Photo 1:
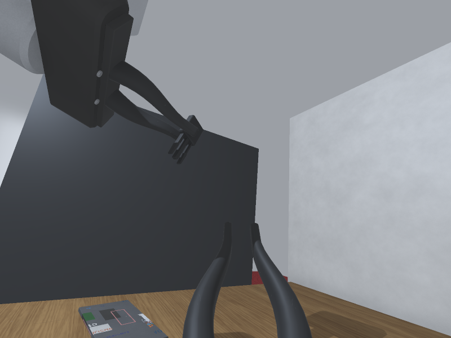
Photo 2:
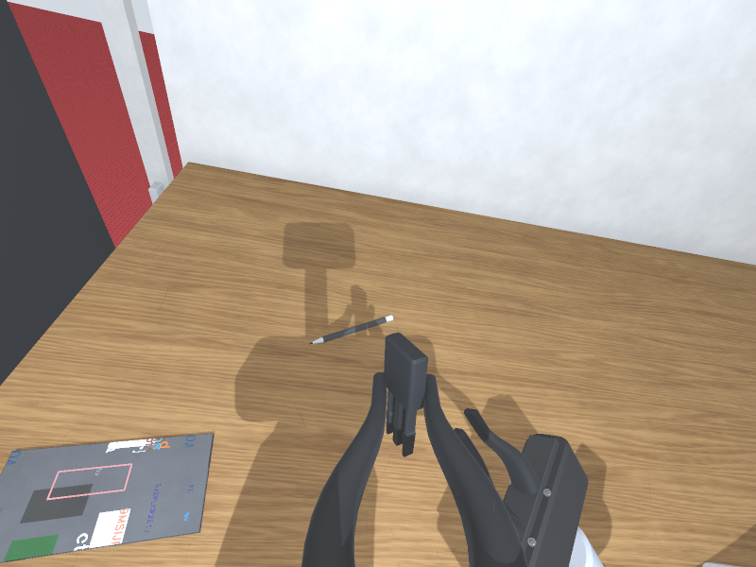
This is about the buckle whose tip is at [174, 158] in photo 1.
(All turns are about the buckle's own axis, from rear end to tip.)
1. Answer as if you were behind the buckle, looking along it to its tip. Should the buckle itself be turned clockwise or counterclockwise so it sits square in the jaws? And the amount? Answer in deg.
clockwise, 31 degrees
